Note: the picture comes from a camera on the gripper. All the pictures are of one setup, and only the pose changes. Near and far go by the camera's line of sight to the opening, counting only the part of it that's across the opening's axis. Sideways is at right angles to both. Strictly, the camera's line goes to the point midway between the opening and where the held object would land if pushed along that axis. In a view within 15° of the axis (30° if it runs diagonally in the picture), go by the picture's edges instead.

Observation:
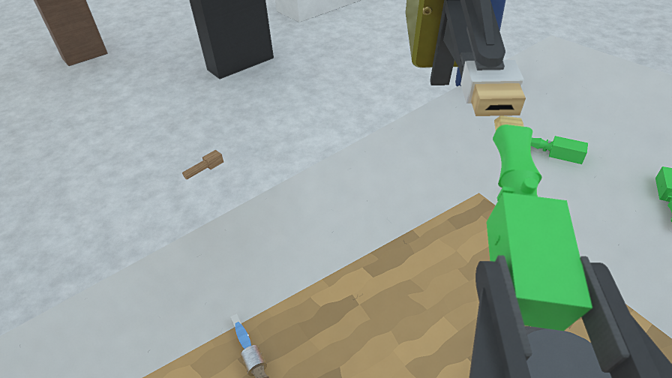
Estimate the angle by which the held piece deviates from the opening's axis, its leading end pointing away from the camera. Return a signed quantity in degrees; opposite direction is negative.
0

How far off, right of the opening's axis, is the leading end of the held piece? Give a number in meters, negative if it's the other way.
0.002

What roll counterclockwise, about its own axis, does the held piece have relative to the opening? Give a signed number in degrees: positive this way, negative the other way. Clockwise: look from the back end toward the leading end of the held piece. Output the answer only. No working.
-5

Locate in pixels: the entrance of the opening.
(500, 107)

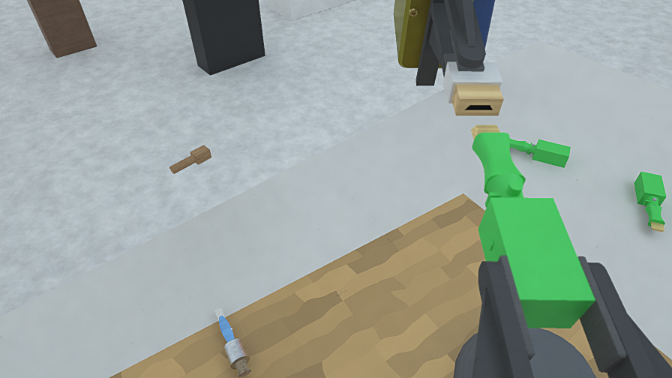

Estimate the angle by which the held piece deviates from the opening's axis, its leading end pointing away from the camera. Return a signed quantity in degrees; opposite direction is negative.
0

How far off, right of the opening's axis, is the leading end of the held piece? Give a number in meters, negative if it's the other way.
0.000

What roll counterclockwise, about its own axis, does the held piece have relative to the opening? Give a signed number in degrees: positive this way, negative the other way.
0

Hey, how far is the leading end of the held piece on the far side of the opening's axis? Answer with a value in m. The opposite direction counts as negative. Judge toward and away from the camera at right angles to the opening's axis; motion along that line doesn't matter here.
0.000

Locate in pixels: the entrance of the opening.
(479, 107)

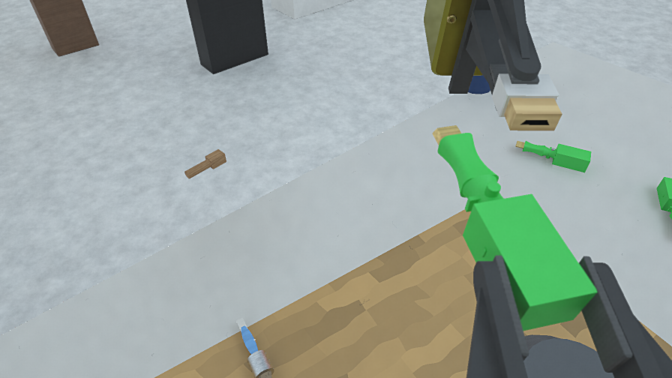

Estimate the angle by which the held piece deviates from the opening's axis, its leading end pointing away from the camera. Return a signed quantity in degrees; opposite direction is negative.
-6

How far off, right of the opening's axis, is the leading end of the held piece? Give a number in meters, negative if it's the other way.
-0.031

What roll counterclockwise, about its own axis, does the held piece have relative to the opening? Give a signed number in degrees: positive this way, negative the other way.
0

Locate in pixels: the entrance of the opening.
(535, 122)
